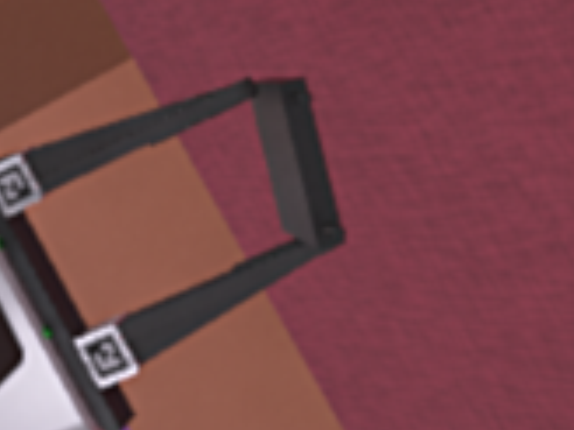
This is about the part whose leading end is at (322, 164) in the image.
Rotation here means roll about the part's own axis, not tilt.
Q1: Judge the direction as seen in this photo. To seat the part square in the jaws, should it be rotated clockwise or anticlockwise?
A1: anticlockwise
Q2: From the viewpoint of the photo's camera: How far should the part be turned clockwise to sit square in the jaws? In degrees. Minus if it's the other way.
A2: -17
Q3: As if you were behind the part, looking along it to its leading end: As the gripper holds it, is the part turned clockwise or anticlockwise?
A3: anticlockwise
